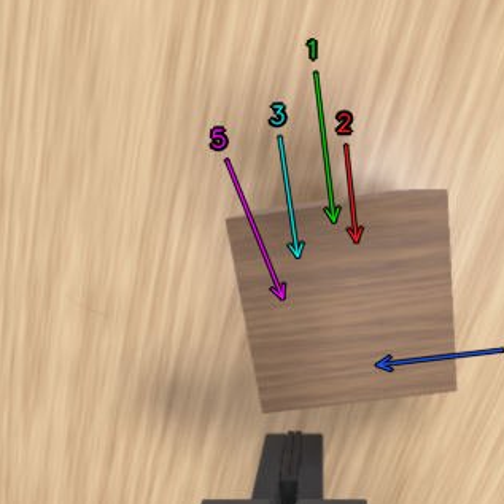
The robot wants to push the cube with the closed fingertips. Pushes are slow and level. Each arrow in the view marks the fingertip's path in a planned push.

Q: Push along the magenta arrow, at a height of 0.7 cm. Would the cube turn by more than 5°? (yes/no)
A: yes
